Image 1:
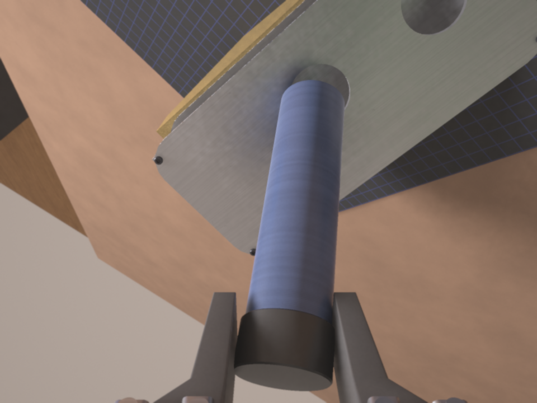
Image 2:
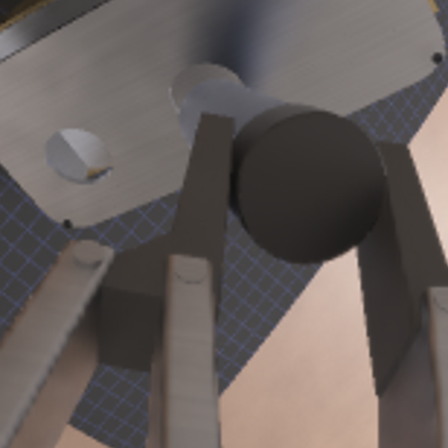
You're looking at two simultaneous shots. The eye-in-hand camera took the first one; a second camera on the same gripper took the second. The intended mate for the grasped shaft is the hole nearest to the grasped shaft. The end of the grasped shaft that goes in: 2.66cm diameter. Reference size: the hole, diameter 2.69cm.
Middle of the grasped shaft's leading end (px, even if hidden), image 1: (313, 101)
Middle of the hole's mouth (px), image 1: (320, 95)
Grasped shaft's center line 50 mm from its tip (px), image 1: (302, 198)
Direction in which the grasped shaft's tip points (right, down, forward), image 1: [0.13, -0.82, 0.55]
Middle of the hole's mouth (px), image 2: (208, 96)
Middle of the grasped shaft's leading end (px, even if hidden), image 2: (217, 118)
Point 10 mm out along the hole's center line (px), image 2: (205, 112)
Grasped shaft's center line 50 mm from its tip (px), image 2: (246, 140)
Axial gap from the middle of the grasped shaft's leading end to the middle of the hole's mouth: 12 mm
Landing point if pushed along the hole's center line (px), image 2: (219, 98)
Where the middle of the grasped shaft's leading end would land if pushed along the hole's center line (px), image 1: (310, 94)
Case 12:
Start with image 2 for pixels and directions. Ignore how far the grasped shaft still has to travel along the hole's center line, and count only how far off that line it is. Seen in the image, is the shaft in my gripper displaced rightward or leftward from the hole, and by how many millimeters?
Rightward, 4 mm
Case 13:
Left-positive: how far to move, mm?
4 mm
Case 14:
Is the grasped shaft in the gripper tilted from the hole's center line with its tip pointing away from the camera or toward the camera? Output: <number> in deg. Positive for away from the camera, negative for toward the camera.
+29
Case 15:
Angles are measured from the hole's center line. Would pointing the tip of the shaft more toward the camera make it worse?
No
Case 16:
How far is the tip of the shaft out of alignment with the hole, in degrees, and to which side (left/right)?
9 degrees, left
